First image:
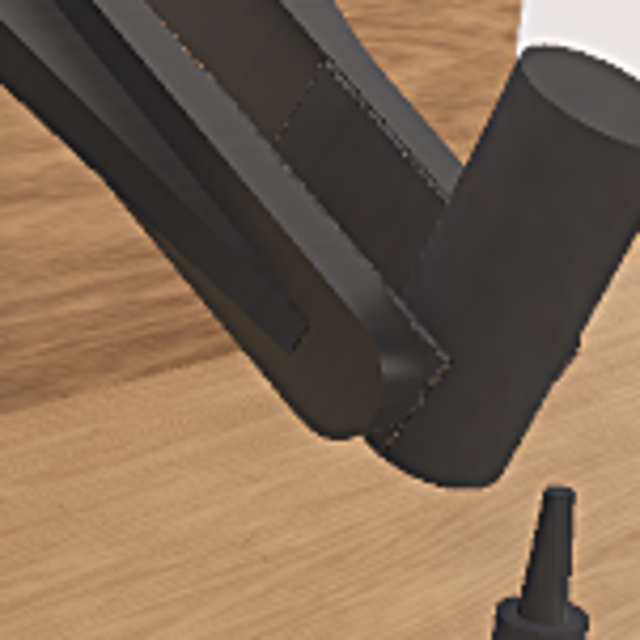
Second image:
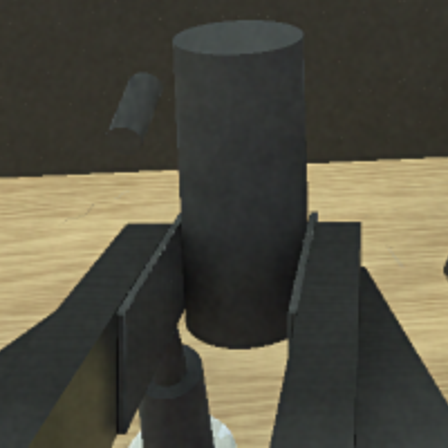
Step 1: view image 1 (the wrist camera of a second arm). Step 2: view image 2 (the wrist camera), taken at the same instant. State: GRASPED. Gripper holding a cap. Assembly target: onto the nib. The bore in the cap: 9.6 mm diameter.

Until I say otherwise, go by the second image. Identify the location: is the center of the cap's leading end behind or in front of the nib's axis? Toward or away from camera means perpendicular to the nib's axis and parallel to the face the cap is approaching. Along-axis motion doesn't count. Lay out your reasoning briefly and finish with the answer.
The second image: leading end at (248, 318), nib at (160, 306)
The first image: leading end at (426, 436), nib at (560, 490)
Let g be the gap along the axis, d the offset away from the second image's camera, and s the offset to the right in the second image
s ≈ 9.0 mm
In the second image it looks -2.9 mm out along the axis: 0.66 g + 0.75 d - 0.04 s = -2.9
In the first image it looks 2.7 mm out along the axis: 0.94 g - 0.13 d - 0.32 s = 2.7
Solving: g = 4.9 mm, d = -7.7 mm
So: in front

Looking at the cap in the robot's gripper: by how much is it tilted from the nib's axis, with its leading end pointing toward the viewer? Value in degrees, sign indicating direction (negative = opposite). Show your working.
Leading end at (248, 318)
30 mm back along its center line: (238, 37)
If it were straight, that would be at (232, 94)
The difference has a component of 74.2 px away from the viewer
At about 6.59 px/mm, that's 74.2 / 6.59 = 11.3 mm
Its tail end leans asin(11.3 / 30) = 22° that way, so its leading end points toward the viewer
So: 22

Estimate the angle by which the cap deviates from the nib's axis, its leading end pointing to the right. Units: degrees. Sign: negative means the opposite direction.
-3

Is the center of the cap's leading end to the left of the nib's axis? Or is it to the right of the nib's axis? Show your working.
Leading end at (248, 318), nib at (160, 306)
Gap along the axis ≈ 4.8 mm
Pushed straight on, it lands at (250, 349)
Its miss has a component of 85.4 px to the right
Scale that way ≈ 9.53 px/mm
Offset = 85.4 / 9.53 = 9.0 mm
So: right

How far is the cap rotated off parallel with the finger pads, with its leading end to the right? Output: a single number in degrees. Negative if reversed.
1
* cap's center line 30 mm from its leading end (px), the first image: (605, 96)
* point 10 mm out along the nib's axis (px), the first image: (577, 369)
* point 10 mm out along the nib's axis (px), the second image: (152, 241)
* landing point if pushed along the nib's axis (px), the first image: (420, 496)
